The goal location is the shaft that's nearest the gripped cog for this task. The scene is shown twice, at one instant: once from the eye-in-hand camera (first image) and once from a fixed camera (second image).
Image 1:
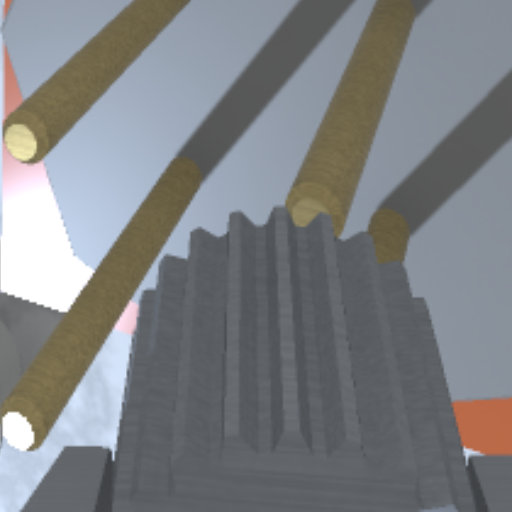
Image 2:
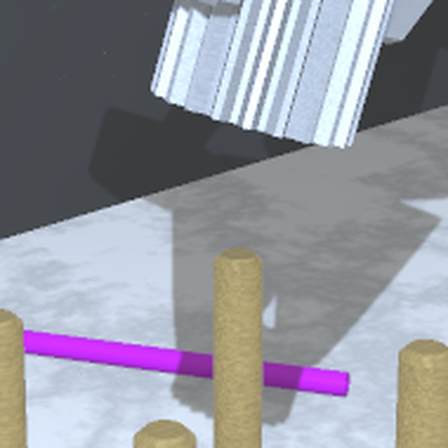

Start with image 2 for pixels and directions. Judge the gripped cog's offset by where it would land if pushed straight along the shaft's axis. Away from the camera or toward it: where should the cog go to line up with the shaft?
Toward it

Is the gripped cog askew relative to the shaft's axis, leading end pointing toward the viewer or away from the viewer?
Toward

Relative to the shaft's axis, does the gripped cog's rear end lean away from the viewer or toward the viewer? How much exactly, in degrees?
9° away

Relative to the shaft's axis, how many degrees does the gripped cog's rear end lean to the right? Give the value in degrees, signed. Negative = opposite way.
15
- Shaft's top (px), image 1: (312, 219)
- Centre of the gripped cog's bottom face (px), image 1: (283, 351)
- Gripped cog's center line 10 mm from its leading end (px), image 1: (288, 464)
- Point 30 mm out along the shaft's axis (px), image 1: (212, 471)
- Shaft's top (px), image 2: (238, 253)
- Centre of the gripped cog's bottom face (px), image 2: (250, 116)
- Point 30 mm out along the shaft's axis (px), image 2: (239, 18)
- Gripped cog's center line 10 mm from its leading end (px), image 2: (272, 37)
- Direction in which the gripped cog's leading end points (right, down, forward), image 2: [-0.26, 0.96, 0.14]
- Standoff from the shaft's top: 17 mm
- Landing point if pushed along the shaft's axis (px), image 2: (250, 250)
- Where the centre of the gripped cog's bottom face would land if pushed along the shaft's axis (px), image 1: (329, 224)
